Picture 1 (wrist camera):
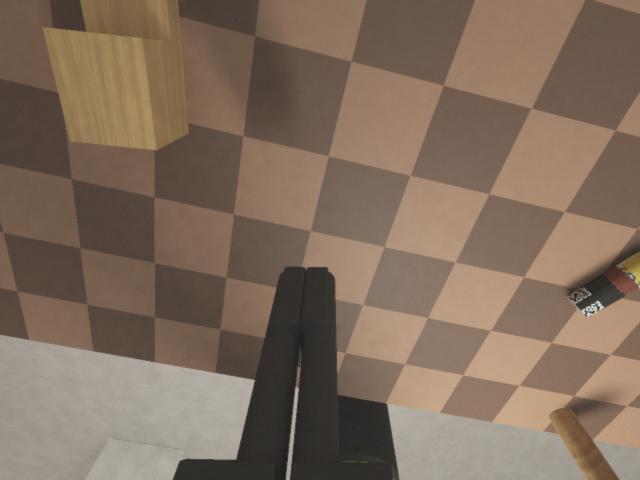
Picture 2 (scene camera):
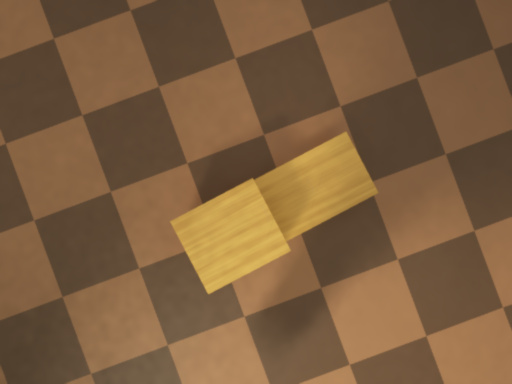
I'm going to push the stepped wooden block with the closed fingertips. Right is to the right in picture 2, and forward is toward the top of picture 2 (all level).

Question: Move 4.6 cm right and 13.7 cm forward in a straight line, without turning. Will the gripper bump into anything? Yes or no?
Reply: No
